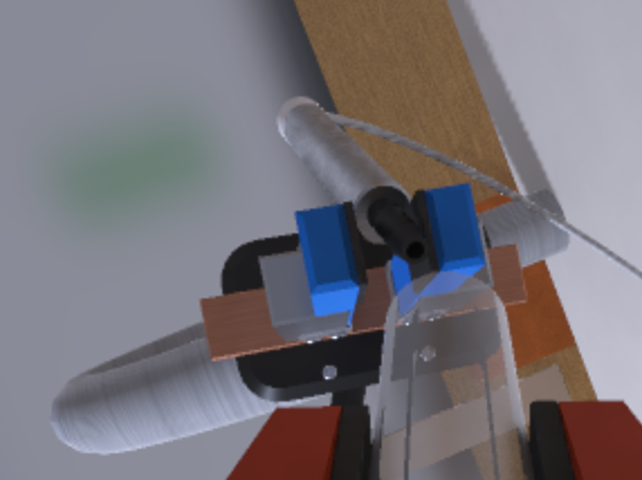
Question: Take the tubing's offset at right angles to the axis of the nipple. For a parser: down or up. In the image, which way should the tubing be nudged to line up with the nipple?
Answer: down
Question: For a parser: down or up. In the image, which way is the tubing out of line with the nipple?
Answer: up
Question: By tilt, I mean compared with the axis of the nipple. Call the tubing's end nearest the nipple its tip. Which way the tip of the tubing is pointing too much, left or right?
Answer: It points too much to the right.
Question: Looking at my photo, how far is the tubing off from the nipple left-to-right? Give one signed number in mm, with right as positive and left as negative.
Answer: -18.1 mm
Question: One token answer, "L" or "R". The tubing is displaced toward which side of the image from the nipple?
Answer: L
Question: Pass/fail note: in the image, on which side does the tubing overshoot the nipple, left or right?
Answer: Left
